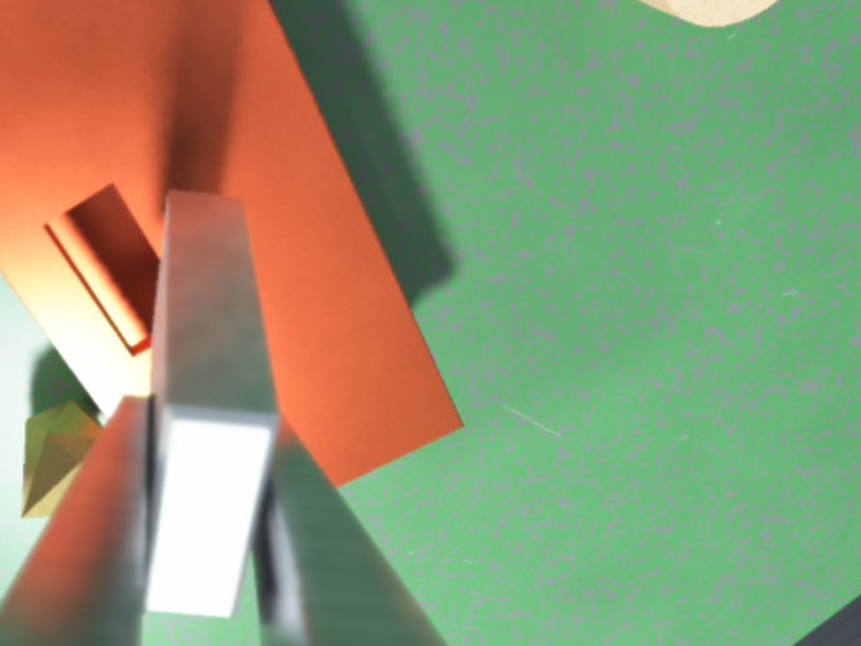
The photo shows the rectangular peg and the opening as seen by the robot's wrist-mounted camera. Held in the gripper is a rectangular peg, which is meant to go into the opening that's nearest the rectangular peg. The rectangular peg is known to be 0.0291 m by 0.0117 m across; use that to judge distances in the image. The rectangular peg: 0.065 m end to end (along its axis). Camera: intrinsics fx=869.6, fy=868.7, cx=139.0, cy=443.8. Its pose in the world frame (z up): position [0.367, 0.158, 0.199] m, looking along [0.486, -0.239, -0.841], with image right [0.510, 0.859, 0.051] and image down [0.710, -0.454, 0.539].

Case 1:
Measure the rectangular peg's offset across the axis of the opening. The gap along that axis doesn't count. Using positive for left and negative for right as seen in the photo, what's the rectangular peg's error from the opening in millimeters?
-12.6 mm
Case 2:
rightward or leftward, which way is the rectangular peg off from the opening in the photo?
rightward
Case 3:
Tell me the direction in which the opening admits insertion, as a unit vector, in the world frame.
[0.00, 0.00, -1.00]
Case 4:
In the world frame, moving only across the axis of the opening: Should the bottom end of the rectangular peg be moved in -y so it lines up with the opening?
Yes
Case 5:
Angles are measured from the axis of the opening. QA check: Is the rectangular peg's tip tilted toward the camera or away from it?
The tip is tilted 2° toward the camera.
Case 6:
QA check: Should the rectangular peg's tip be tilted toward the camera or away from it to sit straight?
The tip should be tilted 2° away from the camera.
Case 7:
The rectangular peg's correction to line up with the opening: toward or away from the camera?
Away
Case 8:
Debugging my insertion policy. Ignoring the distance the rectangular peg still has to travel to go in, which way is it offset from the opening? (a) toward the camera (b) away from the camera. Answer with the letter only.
a
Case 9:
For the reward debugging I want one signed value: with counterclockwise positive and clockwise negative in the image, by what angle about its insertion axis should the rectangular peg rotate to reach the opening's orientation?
36°
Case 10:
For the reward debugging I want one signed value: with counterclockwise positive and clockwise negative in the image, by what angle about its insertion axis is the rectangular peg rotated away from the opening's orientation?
-36°
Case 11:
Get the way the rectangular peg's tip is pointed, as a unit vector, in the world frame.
[0.00, 0.10, -1.00]
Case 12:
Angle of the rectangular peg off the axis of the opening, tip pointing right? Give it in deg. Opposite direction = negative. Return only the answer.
5
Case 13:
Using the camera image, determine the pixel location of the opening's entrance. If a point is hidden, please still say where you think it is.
[123, 275]
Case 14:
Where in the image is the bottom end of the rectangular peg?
[193, 274]
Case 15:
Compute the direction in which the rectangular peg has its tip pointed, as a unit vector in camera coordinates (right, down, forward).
[0.03, -0.58, 0.81]
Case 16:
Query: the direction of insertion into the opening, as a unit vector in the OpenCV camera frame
[-0.05, -0.54, 0.84]
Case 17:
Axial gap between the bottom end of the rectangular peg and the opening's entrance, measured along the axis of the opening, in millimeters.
22.7 mm
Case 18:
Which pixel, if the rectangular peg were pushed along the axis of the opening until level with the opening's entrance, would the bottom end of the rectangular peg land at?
[181, 230]
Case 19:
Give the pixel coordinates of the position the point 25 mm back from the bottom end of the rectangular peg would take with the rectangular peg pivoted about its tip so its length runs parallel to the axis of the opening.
[211, 339]
